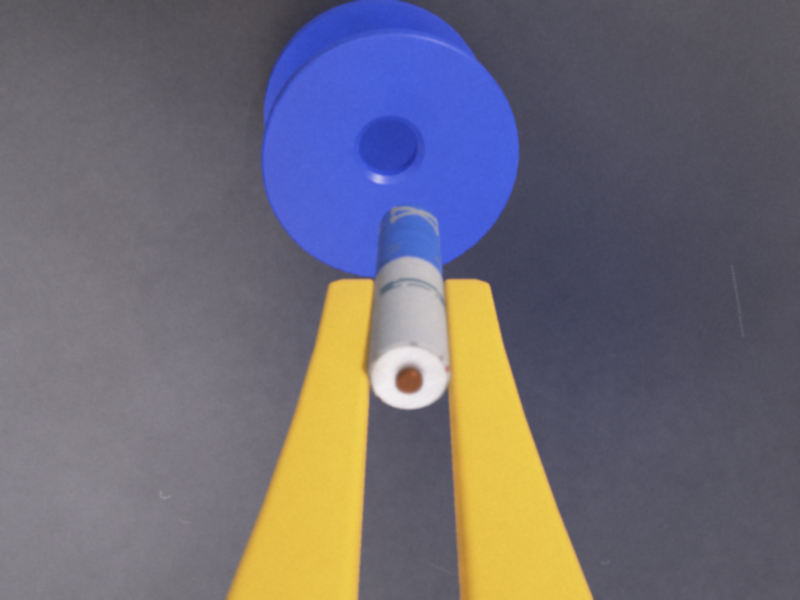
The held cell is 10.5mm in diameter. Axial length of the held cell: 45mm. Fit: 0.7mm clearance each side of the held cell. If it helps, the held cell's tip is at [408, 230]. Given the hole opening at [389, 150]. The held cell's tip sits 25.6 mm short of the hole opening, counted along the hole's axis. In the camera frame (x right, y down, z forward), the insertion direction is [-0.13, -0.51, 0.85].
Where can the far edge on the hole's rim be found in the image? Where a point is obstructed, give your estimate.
[397, 177]

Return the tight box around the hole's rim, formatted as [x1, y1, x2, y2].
[359, 121, 418, 178]

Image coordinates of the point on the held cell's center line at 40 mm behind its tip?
[408, 360]

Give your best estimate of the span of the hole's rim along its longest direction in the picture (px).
60 px

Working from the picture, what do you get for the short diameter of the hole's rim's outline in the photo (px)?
56 px

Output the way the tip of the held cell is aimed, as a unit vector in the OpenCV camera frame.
[0.00, -0.50, 0.87]

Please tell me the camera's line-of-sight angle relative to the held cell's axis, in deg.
25 degrees

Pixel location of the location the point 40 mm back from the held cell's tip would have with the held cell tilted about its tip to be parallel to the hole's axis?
[449, 365]

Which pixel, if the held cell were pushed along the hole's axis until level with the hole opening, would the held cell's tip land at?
[391, 173]

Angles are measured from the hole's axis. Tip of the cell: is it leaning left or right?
Right.

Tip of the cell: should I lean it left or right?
Left.

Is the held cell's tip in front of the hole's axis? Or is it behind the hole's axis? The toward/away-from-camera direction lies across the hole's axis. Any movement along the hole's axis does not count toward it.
behind

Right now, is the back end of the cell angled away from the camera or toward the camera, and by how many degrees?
Toward the camera, 3 degrees

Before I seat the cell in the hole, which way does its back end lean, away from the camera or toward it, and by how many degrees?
Toward the camera, by 3 degrees.
